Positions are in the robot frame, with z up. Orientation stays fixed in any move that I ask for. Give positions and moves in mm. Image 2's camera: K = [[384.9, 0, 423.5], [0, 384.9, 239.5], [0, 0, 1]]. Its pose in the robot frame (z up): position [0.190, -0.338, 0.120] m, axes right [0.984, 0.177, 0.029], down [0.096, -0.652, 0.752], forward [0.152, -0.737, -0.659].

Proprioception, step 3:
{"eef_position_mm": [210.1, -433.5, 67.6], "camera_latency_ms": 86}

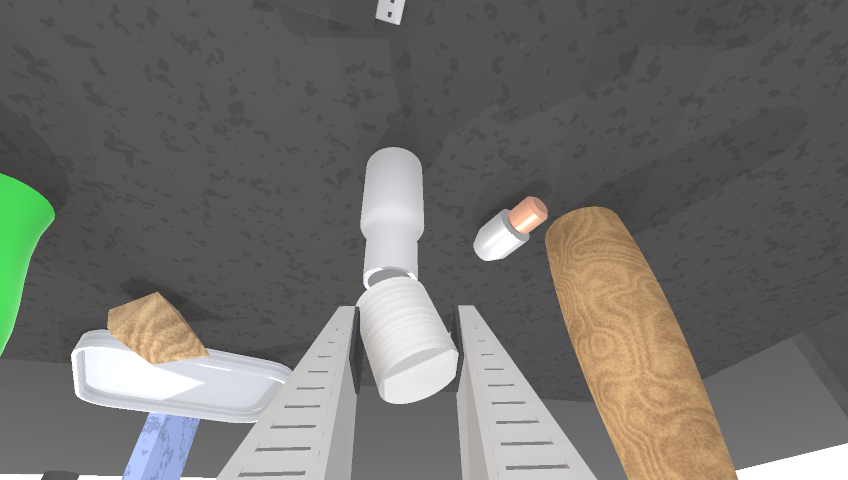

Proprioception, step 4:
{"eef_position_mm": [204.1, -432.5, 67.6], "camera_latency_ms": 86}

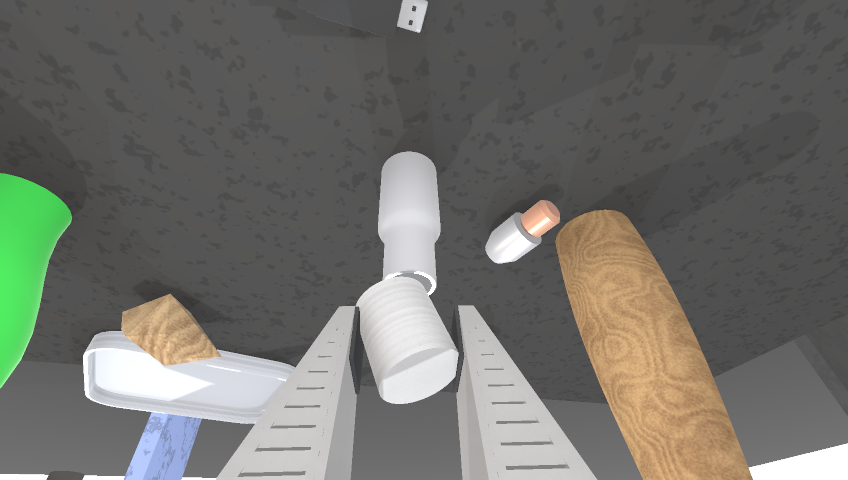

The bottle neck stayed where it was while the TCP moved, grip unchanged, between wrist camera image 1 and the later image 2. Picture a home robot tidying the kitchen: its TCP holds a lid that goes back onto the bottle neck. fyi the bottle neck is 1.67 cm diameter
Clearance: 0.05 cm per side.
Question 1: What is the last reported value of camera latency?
86 ms

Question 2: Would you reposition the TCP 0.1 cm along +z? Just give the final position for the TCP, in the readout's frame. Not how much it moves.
[204.1, -432.5, 68.6]

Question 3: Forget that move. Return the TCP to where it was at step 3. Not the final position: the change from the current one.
[6.0, -1.0, 0.0]
